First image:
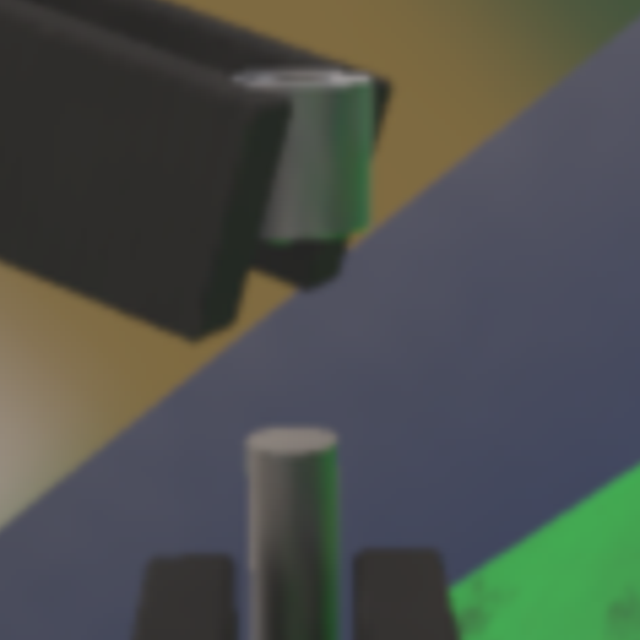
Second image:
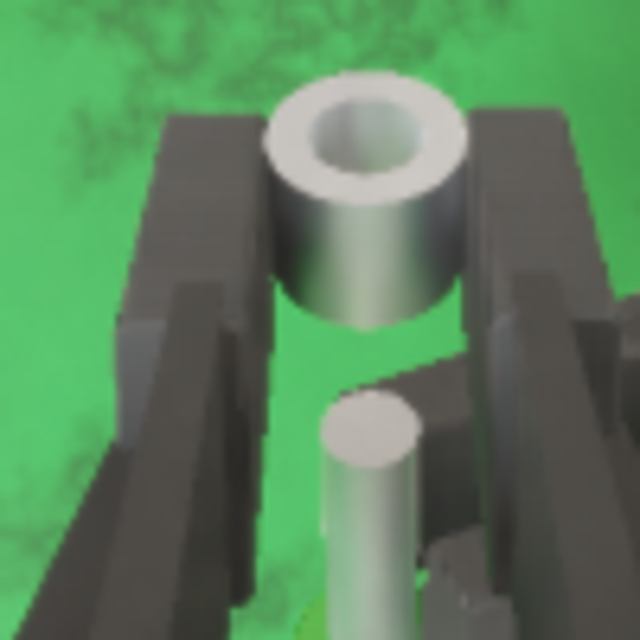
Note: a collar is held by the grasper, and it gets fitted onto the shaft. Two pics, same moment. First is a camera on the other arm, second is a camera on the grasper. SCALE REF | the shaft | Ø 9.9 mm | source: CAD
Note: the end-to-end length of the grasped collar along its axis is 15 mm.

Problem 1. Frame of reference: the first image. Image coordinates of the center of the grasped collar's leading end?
(287, 226)
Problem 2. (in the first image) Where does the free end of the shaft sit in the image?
(292, 439)
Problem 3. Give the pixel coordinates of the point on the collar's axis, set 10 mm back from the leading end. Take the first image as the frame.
(285, 132)
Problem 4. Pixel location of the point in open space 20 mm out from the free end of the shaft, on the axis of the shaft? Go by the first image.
(288, 259)
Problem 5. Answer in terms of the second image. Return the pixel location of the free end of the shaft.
(370, 428)
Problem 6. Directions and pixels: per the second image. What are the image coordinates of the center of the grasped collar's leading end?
(368, 260)
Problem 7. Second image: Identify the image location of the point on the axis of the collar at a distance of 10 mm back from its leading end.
(367, 181)
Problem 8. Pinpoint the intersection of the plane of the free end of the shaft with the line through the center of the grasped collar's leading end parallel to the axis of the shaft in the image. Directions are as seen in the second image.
(370, 428)
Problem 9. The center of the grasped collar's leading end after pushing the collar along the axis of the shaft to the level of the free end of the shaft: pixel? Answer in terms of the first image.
(292, 439)
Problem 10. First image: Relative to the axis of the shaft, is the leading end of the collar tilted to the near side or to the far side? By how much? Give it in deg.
0.0 degrees
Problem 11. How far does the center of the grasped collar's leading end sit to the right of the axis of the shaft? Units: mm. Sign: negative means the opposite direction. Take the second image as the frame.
0.0
